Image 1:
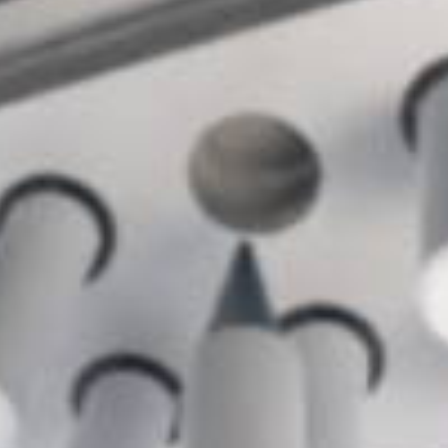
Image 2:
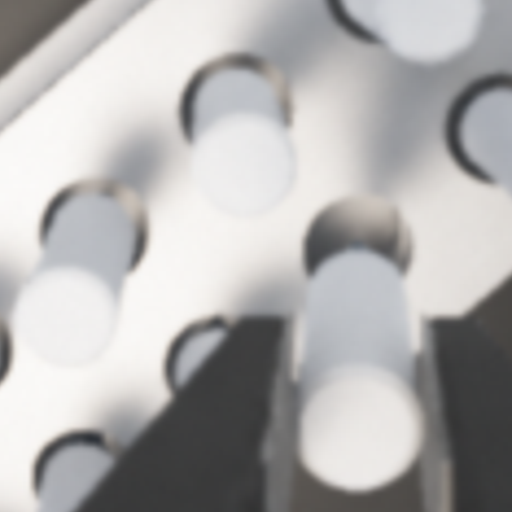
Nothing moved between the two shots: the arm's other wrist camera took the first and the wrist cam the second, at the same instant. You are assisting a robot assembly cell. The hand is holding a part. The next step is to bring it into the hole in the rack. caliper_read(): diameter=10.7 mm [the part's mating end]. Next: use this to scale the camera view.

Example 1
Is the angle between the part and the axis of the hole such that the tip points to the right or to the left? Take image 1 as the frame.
Left
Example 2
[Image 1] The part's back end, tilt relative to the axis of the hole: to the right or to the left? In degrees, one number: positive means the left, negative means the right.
-6
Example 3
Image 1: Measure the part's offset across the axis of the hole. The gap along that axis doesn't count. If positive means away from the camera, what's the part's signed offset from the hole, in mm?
+3.8 mm
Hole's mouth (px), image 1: (254,175)
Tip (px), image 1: (244,246)
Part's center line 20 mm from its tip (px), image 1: (243,330)
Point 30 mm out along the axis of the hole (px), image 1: (228,281)
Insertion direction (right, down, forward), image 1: [0.12, -0.54, 0.83]
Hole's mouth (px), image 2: (358,250)
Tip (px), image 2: (357,247)
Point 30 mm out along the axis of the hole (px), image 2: (380,301)
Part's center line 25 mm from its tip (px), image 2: (357,291)
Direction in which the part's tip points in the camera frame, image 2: [0.00, -0.20, 0.98]
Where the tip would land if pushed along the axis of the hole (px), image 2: (348,228)
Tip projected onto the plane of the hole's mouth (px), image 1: (254,201)
